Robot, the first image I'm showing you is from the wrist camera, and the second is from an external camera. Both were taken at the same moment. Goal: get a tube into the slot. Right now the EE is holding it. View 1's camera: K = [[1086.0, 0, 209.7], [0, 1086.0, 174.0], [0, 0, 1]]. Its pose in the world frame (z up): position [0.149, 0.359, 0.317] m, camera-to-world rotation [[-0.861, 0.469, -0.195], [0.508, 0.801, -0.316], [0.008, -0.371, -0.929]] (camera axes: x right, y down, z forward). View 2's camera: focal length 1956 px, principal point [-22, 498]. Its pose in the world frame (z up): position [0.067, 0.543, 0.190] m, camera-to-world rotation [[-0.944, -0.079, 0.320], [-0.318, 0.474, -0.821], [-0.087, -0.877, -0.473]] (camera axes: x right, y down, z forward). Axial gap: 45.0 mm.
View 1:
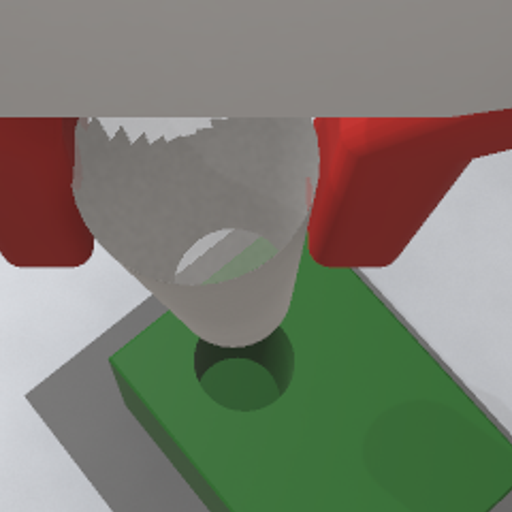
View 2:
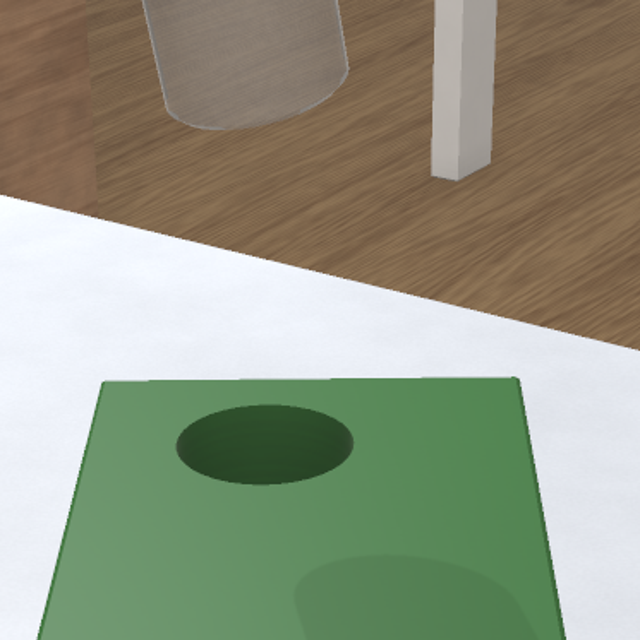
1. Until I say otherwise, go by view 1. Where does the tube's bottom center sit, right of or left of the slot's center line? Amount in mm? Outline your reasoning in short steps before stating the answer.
Bottom at [233, 288], slot at [244, 360]
Gap along the axis ≈ 45.0 mm
Pushed straight in, it lands at [227, 342]
Its miss has a component of 16.6 px left
Scale that way ≈ 4.4 px/mm
Offset = 16.6 / 4.4 = 3.8 mm
Answer: 3.8 mm left
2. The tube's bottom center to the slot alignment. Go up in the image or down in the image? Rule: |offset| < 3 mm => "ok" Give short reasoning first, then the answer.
Bottom at [233, 288], slot at [244, 360]
Gap along the axis ≈ 45.0 mm
Pushed straight in, it lands at [227, 342]
Its miss has a component of 18.4 px up in the image
Scale that way ≈ 4.35 px/mm
Offset = 18.4 / 4.35 = 4.2 mm
Answer: down
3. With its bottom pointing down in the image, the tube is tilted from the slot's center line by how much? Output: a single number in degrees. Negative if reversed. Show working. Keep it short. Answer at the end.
Bottom at [233, 288]
50 mm back along its center line: [222, 252]
If it were straight, that would be at [242, 194]
The difference has a component of 56.0 px down in the image
At about 6.49 px/mm, that's 56.0 / 6.49 = 8.6 mm
Its rear end leans asin(8.6 / 50) = 10° that way, so its bottom points up in the image
Answer: -10
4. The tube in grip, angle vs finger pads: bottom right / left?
right
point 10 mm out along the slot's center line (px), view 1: [246, 350]
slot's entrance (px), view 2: [264, 443]
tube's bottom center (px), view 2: [257, 93]
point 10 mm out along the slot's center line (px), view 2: [262, 373]
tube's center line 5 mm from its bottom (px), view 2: [250, 55]
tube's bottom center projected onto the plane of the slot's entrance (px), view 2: [264, 423]
